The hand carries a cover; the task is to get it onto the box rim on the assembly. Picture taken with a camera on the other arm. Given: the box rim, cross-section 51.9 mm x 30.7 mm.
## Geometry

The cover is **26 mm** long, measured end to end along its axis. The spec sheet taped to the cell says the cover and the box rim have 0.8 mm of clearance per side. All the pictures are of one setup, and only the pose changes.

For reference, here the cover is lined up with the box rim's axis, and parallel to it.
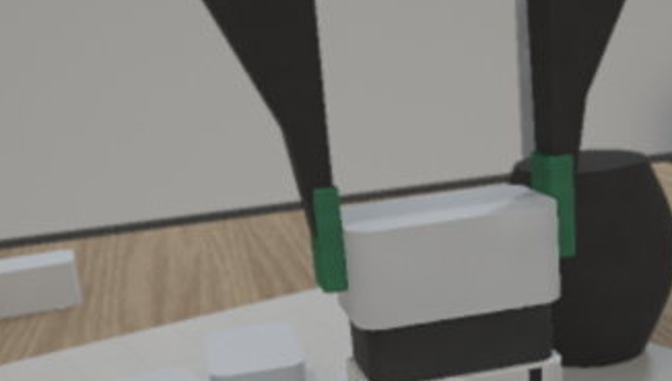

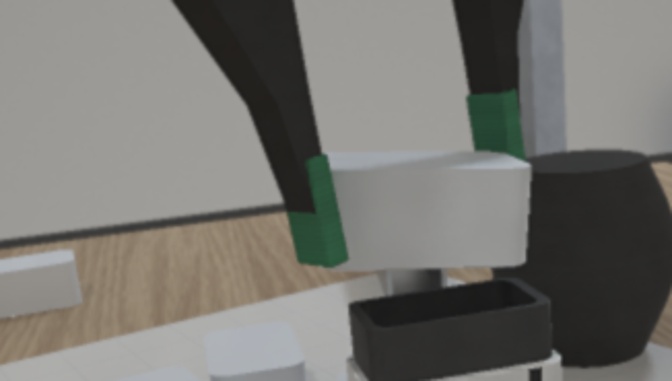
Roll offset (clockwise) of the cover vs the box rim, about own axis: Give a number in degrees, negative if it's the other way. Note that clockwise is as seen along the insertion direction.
3

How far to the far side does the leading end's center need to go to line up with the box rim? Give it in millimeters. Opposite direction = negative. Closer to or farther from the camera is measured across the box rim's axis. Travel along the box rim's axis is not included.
-3.9

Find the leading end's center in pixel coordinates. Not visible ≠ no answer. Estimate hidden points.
(413,254)

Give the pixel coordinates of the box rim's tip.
(446,302)

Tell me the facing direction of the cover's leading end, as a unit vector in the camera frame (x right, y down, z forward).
[-0.01, 0.96, 0.30]

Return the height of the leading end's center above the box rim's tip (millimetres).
13.6 mm

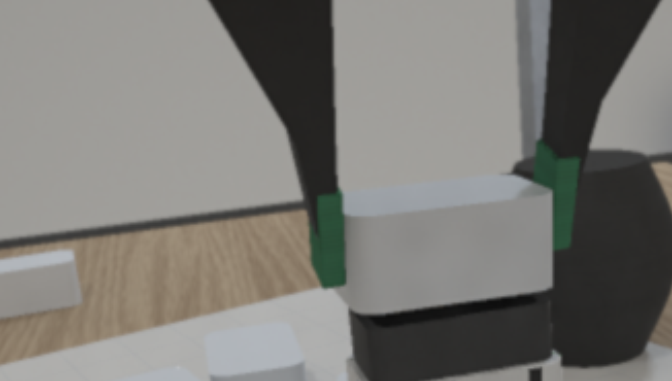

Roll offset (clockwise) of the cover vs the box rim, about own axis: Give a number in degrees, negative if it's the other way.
-2

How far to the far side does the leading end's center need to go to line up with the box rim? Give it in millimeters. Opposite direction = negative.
-3.6

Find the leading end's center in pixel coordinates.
(439,286)

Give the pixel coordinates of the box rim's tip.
(446,302)

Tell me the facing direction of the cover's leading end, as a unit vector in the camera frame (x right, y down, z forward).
[0.07, 0.94, 0.32]

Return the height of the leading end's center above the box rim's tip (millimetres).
3.9 mm

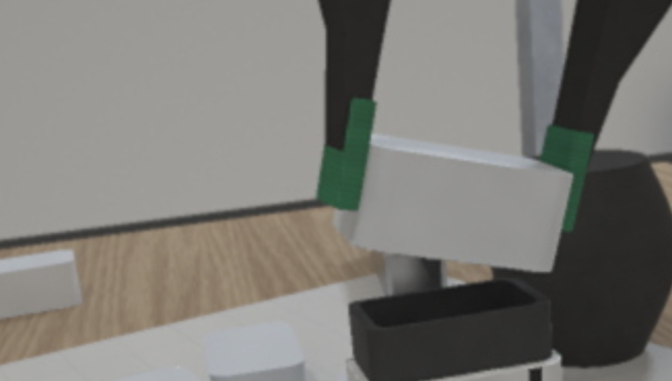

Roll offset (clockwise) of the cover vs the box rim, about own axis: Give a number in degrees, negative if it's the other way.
1

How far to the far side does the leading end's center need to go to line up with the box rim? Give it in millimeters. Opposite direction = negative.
-2.4

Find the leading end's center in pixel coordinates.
(439,247)

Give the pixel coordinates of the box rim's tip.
(446,302)

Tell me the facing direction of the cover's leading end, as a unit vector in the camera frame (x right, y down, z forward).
[-0.17, 0.95, 0.27]

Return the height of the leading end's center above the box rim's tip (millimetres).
15.4 mm

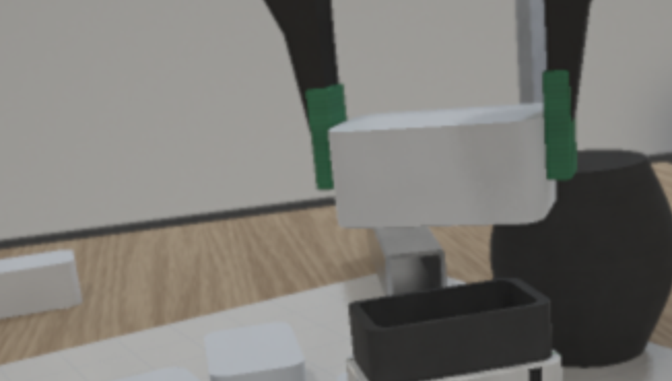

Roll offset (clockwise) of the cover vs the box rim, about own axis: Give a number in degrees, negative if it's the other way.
30

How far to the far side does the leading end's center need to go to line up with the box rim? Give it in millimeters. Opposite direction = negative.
-9.1

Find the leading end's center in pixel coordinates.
(447,211)

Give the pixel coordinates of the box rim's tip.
(446,302)

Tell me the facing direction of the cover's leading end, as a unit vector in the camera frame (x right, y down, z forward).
[0.10, 0.94, 0.31]

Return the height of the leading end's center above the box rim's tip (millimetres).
23.7 mm

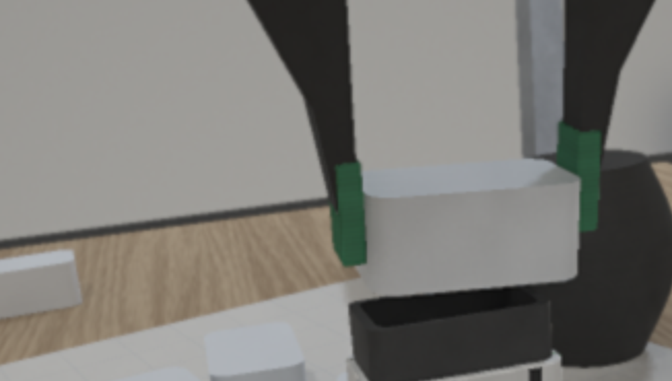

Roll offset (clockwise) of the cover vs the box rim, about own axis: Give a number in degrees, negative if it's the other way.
3

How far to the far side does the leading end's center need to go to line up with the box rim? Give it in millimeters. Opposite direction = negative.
-2.8

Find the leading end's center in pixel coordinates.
(462,269)

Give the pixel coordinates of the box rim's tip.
(446,302)

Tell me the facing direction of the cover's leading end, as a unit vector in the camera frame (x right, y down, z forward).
[0.04, 0.94, 0.35]

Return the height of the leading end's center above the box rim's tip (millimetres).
8.3 mm

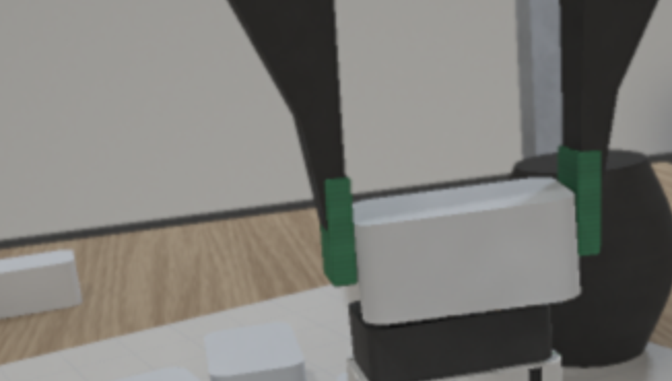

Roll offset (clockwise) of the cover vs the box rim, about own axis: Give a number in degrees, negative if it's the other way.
11

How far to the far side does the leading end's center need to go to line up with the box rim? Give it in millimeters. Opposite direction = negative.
5.4

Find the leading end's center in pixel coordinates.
(465,294)

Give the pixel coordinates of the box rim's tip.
(446,302)

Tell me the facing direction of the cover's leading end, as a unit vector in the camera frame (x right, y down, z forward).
[0.13, 0.95, 0.30]

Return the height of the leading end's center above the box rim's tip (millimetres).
3.5 mm

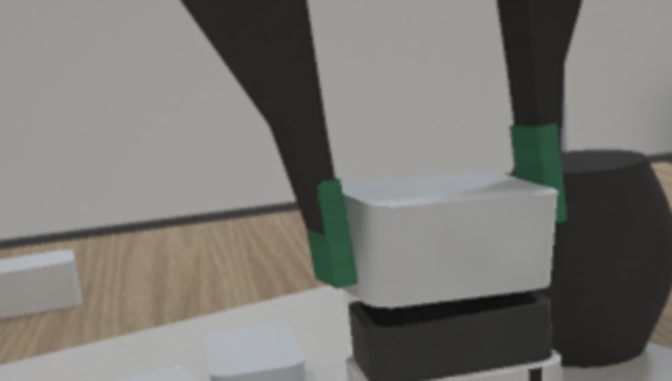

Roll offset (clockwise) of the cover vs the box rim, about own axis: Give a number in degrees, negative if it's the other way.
-14

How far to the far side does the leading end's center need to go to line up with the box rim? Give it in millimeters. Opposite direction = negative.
-1.9

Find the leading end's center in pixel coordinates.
(437,281)

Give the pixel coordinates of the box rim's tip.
(446,302)

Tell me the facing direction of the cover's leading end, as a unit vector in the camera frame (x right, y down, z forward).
[-0.02, 0.95, 0.32]

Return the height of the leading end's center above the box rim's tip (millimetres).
5.9 mm
